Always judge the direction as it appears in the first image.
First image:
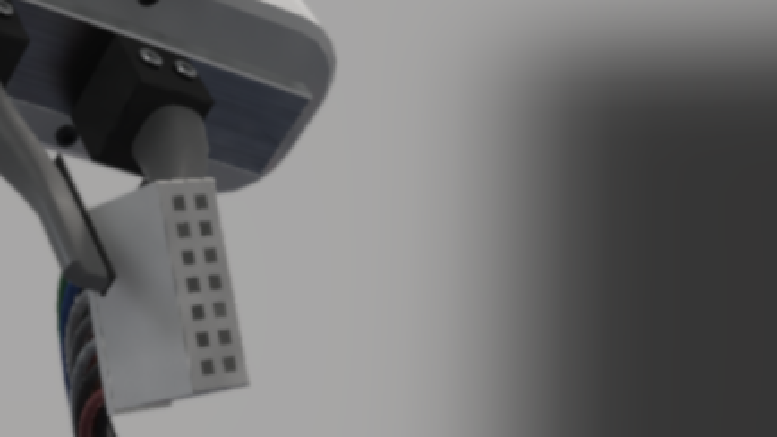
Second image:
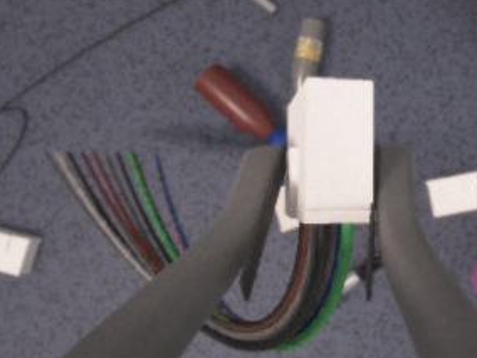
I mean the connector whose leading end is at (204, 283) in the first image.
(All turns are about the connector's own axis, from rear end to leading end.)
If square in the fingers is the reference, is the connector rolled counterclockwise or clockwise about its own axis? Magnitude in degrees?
17° counterclockwise
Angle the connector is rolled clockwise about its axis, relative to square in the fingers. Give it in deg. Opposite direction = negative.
-17
